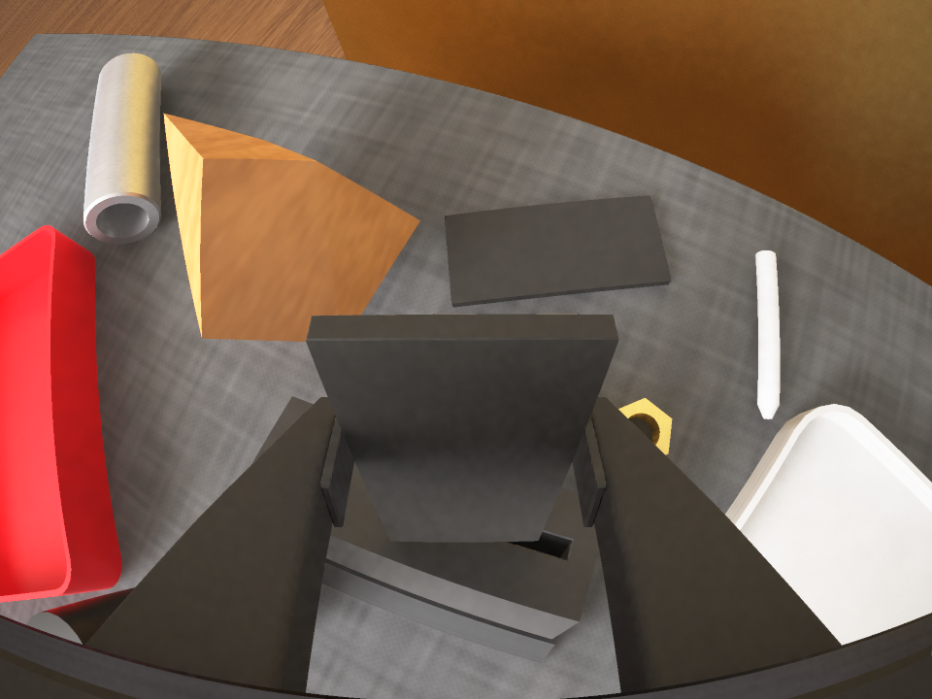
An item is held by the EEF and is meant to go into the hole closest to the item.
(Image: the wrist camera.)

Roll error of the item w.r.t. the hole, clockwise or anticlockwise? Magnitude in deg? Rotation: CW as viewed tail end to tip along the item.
Anticlockwise, 20 deg

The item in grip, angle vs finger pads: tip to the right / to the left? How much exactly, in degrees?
0 deg

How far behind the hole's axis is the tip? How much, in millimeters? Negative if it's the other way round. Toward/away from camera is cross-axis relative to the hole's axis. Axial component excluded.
-4.3

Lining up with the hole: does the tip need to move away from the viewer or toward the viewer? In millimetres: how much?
Away, 4.3 mm

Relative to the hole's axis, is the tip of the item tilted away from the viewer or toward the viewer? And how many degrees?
Away, 1 deg

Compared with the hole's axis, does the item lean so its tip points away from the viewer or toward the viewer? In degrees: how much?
Away, 1 deg

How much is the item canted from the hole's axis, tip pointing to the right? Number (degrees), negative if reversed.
1

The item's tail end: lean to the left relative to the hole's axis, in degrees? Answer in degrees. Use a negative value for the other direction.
1
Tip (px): (464, 535)
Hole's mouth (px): (499, 527)
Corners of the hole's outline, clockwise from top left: (433, 495), (572, 540), (567, 559), (425, 513)
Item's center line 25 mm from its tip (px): (464, 498)
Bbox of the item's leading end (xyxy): [390, 526, 538, 541]
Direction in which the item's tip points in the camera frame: [0.00, 0.60, 0.80]
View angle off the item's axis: 17 deg
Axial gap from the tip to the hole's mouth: 2.9 mm
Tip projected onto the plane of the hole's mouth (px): (464, 538)
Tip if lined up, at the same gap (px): (500, 524)
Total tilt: 2 deg
